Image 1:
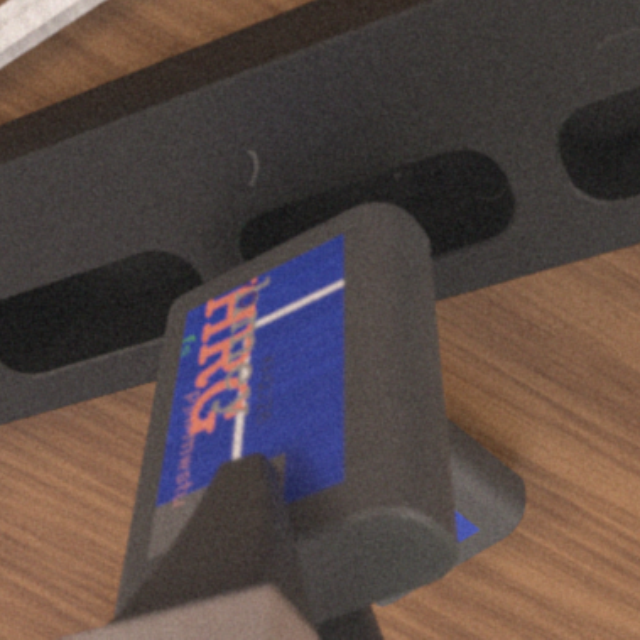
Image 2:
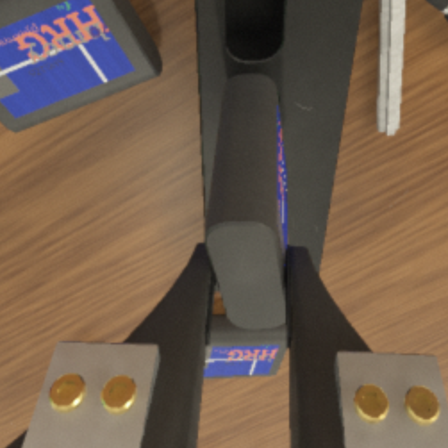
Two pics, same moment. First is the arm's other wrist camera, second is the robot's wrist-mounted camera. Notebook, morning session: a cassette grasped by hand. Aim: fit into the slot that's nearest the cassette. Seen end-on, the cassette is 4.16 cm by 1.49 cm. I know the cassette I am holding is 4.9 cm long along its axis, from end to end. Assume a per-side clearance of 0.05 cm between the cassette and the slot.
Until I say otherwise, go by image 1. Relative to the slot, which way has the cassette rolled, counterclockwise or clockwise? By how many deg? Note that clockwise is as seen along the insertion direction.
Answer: Counterclockwise, 9 degrees
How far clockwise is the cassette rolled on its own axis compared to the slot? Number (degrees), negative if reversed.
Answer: -9
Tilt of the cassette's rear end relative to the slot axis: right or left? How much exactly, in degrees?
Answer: Right, 8 degrees
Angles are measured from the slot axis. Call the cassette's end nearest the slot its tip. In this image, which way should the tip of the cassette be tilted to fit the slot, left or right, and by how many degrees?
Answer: Right, 8 degrees
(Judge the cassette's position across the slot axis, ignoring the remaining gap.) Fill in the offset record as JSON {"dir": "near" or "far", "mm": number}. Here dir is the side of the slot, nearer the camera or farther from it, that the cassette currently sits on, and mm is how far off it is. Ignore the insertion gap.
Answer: {"dir": "far", "mm": 6}
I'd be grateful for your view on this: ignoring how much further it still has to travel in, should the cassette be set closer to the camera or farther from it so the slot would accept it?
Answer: closer
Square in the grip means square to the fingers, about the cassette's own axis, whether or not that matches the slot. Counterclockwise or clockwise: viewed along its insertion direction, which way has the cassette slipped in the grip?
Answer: It has slipped counterclockwise in the grip.
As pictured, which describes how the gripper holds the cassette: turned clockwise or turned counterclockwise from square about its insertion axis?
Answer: It's held turned counterclockwise from square.
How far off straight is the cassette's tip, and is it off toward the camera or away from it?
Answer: 6°, toward the camera
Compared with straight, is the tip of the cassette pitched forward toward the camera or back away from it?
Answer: The tip is pitched forward toward the camera.
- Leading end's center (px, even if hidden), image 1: (295, 282)
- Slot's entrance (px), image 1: (372, 228)
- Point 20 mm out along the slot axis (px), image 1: (358, 311)
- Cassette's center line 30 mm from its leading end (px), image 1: (286, 450)
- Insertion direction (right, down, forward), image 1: [0.13, -0.51, 0.85]
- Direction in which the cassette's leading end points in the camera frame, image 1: [0.02, -0.62, 0.79]
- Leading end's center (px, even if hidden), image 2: (256, 129)
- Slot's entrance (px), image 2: (251, 139)
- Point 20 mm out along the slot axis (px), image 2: (260, 184)
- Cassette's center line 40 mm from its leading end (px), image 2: (251, 246)
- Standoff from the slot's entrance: 8 mm
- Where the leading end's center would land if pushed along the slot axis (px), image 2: (253, 111)
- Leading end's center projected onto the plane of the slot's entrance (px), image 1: (304, 249)
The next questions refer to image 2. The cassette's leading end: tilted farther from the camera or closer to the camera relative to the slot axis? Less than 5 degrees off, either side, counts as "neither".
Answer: neither
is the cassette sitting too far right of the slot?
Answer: yes
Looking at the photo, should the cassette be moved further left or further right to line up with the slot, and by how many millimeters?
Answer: Further left, 2 mm
